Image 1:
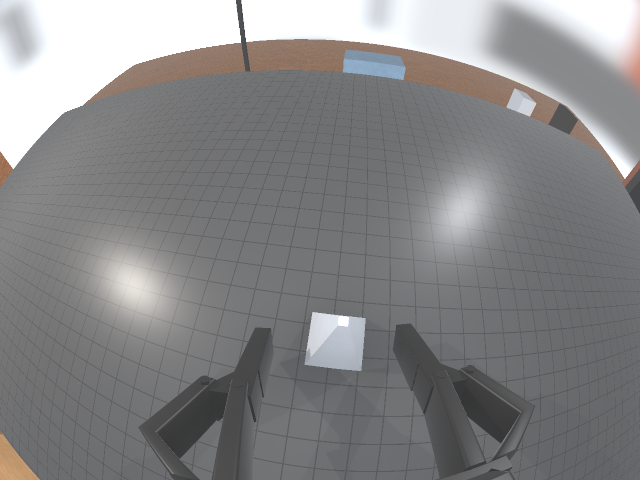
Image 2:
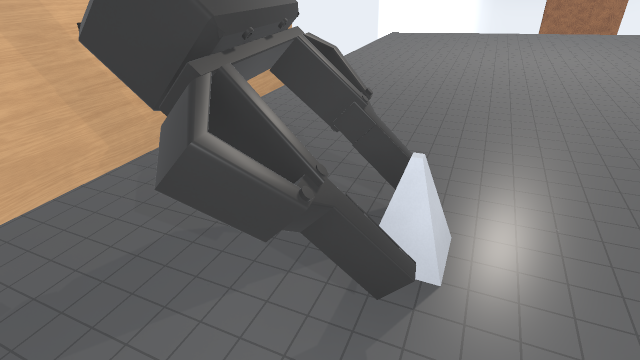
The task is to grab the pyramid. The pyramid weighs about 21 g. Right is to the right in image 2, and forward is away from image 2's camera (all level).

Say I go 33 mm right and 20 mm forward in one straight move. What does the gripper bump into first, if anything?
The pyramid
